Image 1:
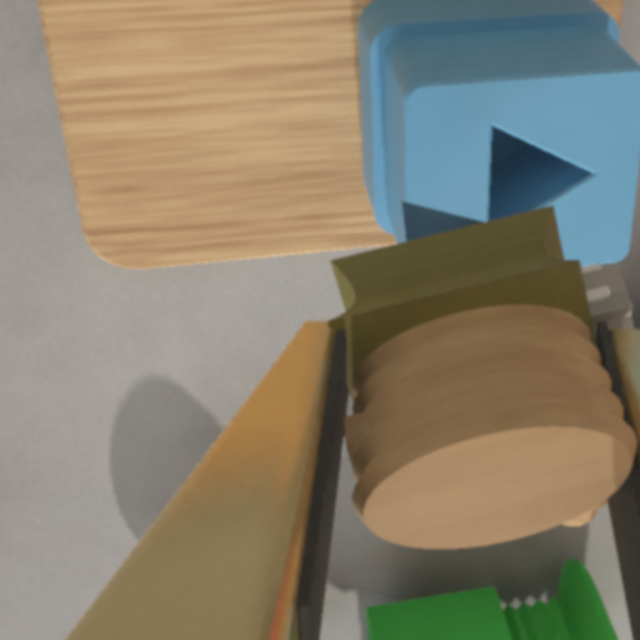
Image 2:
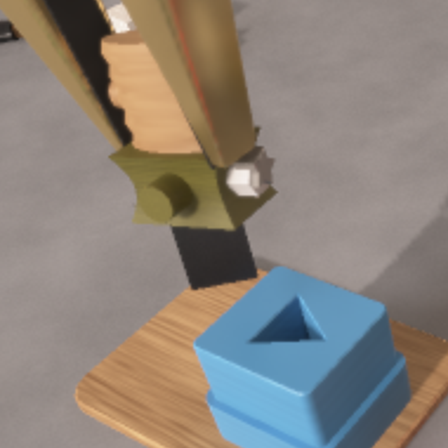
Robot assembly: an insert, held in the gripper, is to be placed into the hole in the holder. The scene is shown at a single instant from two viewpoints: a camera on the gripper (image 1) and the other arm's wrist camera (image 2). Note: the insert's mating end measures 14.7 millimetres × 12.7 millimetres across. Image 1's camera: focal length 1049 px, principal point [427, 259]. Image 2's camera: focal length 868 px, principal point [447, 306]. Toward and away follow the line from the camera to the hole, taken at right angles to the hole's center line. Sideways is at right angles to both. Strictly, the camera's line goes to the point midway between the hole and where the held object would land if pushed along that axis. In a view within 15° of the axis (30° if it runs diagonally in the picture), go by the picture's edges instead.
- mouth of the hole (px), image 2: [290, 324]

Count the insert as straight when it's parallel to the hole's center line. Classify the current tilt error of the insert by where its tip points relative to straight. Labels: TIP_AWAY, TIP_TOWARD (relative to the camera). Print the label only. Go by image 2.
TIP_TOWARD
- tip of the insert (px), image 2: [226, 275]

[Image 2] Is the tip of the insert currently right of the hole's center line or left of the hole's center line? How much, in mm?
left, 10 mm
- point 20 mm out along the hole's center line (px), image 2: [269, 256]
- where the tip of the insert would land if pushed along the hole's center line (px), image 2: [239, 311]

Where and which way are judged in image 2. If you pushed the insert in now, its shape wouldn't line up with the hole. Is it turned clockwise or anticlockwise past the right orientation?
It's turned anticlockwise past it.

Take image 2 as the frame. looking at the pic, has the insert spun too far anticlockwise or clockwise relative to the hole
anticlockwise
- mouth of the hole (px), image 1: [525, 180]
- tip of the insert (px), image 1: [446, 242]
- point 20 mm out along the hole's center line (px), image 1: [568, 253]
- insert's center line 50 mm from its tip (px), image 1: [492, 467]

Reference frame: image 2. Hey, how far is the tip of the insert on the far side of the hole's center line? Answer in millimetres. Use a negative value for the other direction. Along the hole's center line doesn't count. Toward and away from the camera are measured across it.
10

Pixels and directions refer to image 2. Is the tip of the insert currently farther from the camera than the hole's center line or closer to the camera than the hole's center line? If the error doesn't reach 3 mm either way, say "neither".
farther
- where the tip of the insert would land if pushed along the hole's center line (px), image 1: [430, 201]
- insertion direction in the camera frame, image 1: [-0.19, -0.52, 0.83]

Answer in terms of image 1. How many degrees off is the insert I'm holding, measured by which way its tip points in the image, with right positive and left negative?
3°

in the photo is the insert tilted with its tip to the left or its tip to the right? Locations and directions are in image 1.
right

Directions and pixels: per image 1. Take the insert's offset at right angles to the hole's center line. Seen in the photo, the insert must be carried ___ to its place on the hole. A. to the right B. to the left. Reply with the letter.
A

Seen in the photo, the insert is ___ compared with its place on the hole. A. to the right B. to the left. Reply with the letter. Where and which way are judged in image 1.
B
